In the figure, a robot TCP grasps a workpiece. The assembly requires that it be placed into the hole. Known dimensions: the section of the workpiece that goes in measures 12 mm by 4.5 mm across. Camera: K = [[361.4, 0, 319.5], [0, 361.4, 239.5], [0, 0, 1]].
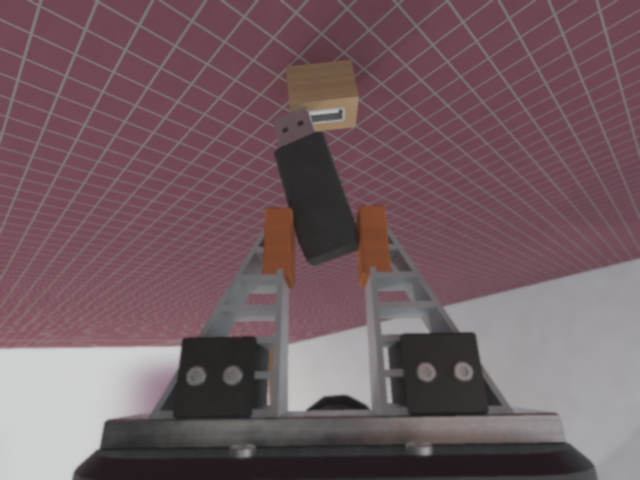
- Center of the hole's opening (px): (324, 116)
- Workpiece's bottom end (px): (291, 117)
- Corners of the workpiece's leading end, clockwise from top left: (271, 120), (305, 105), (310, 114), (277, 128)
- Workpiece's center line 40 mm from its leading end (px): (324, 224)
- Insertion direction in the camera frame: [-0.11, -0.92, 0.37]
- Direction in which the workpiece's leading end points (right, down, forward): [-0.27, -0.89, 0.37]
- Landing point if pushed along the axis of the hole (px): (290, 114)

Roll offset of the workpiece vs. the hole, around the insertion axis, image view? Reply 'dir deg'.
ccw 15.3

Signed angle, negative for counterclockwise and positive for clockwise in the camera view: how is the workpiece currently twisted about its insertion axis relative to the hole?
-15.3°

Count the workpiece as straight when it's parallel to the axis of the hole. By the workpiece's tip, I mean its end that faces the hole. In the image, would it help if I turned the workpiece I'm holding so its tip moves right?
Yes

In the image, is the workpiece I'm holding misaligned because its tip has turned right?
No

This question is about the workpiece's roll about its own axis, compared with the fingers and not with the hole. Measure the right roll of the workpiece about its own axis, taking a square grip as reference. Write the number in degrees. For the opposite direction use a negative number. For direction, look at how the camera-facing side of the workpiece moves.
-15.4

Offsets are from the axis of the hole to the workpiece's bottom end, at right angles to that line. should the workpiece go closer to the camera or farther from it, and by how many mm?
farther from the camera, 3 mm

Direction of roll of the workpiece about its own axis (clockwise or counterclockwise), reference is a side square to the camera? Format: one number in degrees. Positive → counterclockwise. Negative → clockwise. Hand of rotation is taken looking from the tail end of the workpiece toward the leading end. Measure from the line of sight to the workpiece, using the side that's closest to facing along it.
8.9
